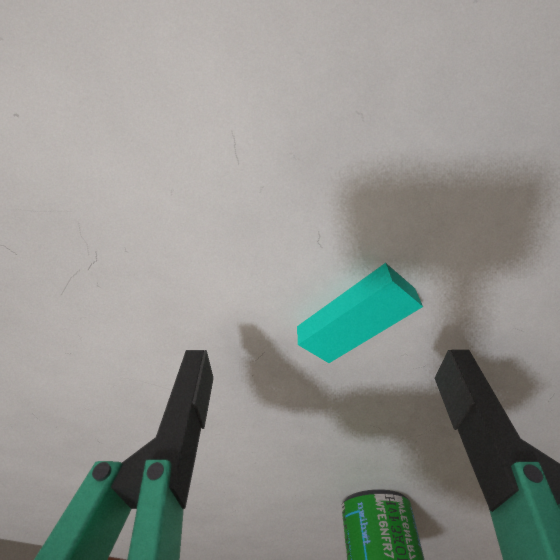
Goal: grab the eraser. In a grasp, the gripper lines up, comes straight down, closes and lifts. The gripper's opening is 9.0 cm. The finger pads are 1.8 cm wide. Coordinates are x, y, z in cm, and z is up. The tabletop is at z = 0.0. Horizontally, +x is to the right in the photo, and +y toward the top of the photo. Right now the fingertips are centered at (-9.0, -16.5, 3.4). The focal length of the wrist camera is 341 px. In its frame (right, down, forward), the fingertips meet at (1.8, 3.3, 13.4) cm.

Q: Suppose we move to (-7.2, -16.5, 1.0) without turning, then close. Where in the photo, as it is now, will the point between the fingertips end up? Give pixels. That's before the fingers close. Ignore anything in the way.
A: (360, 319)

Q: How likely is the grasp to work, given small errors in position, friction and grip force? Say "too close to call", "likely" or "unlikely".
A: too close to call

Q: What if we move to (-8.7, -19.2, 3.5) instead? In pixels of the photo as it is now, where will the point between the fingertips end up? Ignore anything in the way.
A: (327, 403)

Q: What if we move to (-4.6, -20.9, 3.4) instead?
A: (408, 421)

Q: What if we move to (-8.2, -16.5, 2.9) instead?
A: (343, 353)

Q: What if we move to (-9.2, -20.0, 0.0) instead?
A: (310, 350)

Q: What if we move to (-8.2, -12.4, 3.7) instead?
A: (361, 292)
